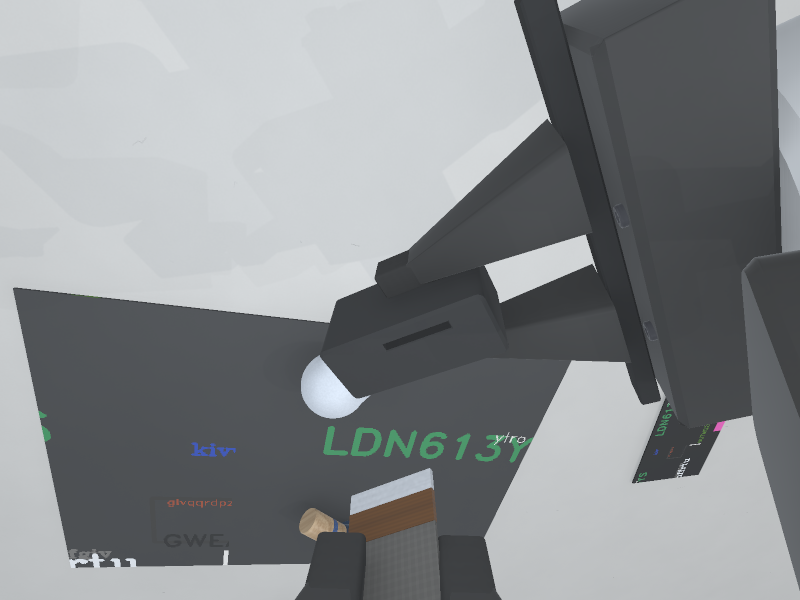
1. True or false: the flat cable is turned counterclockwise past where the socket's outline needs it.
True
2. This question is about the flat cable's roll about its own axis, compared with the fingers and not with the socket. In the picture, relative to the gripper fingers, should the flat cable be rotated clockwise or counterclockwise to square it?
It should be rotated clockwise.
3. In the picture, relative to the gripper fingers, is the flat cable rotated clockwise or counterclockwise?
It's rotated counterclockwise.
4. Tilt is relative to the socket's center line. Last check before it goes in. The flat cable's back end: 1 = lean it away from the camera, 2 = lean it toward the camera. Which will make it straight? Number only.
1
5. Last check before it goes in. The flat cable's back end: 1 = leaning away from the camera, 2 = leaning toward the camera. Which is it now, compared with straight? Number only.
2
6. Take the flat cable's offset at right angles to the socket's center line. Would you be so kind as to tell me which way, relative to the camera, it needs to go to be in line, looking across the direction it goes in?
Toward the camera
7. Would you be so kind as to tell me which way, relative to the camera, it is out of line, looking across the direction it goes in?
Away from the camera
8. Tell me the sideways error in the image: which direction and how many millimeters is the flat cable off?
Left, 4 mm
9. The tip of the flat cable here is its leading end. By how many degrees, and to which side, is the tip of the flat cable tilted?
5° to the left
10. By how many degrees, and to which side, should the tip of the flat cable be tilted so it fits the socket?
5° to the right
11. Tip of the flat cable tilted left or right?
Left
